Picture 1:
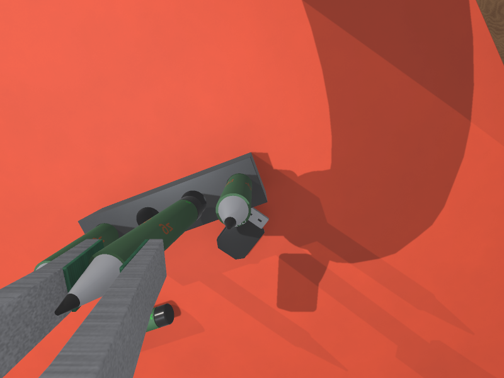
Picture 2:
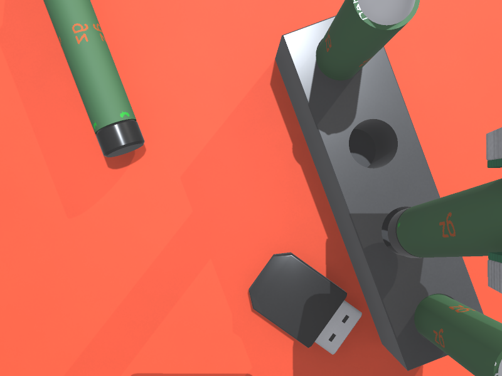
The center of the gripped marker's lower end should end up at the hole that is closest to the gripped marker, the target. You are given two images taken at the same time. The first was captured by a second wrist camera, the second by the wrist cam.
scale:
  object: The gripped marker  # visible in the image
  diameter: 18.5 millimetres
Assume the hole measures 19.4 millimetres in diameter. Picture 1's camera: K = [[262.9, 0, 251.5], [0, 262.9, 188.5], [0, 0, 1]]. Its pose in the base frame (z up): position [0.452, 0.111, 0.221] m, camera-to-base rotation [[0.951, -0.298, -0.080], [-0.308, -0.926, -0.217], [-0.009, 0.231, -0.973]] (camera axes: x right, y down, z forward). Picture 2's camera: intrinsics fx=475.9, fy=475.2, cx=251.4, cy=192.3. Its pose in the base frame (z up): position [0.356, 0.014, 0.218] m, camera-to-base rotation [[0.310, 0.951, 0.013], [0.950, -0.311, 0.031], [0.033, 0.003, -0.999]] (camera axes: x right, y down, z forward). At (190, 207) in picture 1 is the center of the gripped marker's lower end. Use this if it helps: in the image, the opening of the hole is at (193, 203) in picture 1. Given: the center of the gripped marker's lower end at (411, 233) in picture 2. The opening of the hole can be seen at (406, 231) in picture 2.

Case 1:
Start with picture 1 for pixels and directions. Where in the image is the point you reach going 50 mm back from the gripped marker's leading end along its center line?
(155, 236)
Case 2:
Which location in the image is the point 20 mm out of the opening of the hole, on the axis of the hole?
(186, 211)
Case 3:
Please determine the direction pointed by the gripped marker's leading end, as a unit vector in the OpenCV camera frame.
[0.16, -0.23, 0.96]
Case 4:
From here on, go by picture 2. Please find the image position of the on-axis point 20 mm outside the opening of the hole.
(426, 235)
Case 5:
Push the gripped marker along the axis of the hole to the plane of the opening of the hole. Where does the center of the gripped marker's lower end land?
(403, 231)
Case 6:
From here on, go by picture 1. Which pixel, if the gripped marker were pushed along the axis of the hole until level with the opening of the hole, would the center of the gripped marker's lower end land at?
(193, 204)
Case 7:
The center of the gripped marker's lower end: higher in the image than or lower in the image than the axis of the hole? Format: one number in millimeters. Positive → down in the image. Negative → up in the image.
1.1
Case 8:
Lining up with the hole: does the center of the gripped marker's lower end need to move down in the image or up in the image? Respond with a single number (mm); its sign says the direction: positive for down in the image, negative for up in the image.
-1.1
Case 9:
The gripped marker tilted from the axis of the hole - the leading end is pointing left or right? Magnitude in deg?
Right, 8°
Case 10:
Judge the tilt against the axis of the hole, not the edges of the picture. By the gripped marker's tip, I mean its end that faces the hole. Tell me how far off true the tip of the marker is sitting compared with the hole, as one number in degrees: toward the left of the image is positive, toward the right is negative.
-8°
